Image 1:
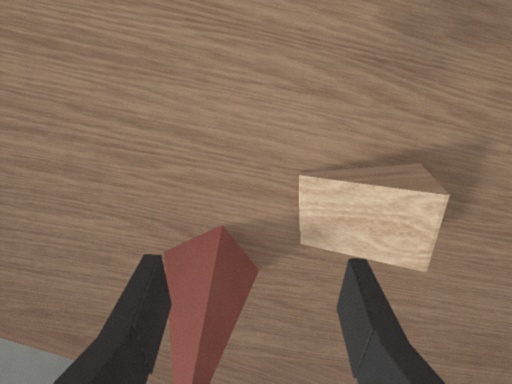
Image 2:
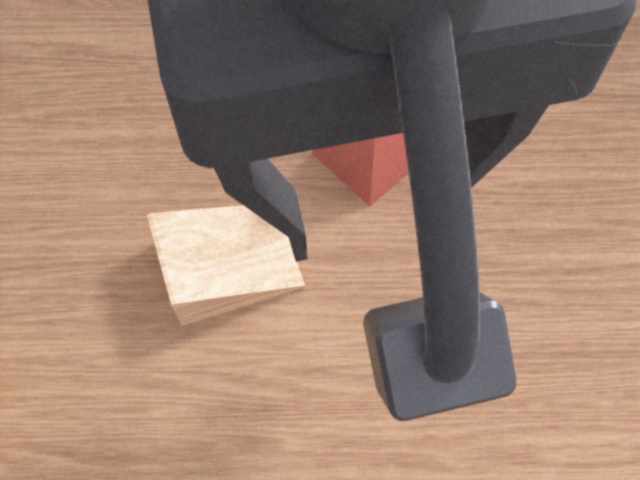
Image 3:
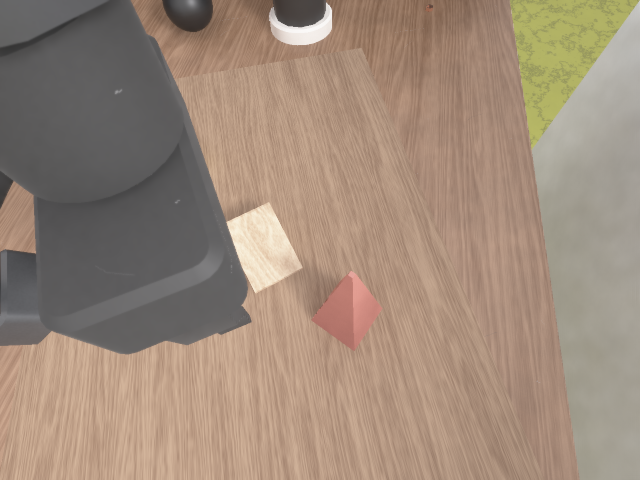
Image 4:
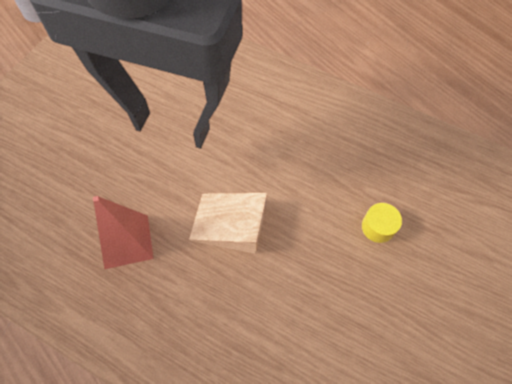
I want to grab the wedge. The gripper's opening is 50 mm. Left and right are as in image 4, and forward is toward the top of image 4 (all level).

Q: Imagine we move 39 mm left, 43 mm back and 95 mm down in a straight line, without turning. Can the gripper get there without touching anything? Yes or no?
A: No
